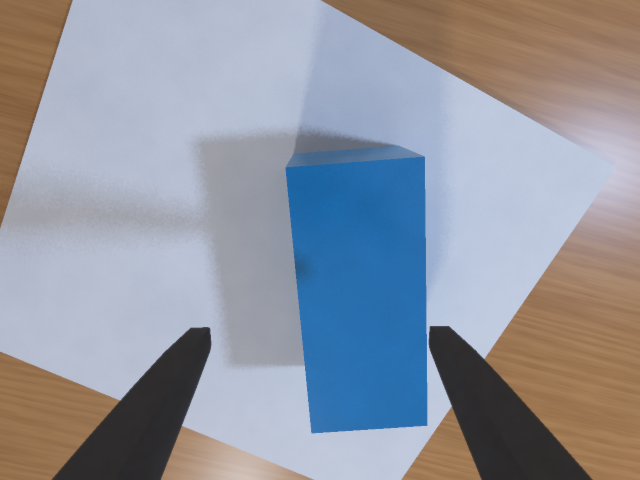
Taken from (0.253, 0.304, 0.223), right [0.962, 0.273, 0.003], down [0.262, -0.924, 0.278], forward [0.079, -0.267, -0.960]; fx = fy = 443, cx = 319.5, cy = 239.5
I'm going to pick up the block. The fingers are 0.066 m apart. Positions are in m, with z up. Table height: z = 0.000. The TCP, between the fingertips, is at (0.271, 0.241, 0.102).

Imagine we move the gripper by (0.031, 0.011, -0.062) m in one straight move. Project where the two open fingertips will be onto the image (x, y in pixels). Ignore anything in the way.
(318, 262) and (470, 261)

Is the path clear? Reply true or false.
false

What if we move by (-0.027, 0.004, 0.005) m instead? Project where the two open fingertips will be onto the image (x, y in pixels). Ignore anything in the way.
(116, 310) and (348, 309)

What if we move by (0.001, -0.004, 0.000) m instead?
(211, 347) and (427, 346)
